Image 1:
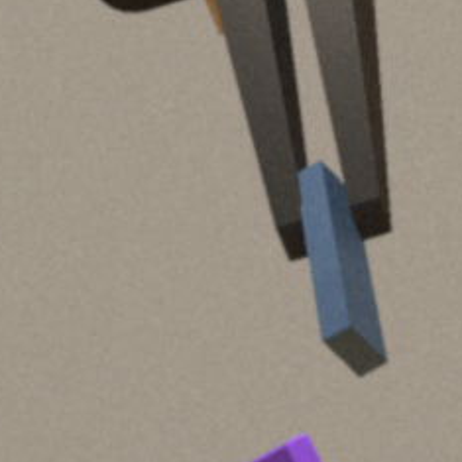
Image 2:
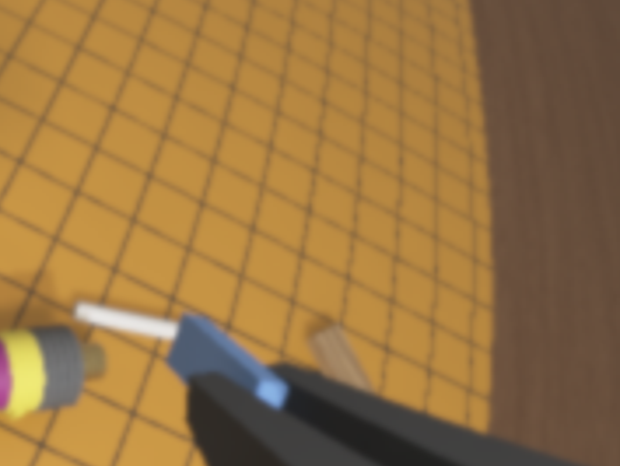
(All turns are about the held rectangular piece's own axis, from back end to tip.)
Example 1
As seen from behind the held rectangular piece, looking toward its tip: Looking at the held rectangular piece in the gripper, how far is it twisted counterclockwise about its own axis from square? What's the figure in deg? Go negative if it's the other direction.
-18.3

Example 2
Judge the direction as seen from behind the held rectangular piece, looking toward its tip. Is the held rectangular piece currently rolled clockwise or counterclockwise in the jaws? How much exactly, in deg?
Clockwise, 18.3°

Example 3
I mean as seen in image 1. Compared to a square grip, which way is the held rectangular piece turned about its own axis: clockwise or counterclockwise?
Counterclockwise
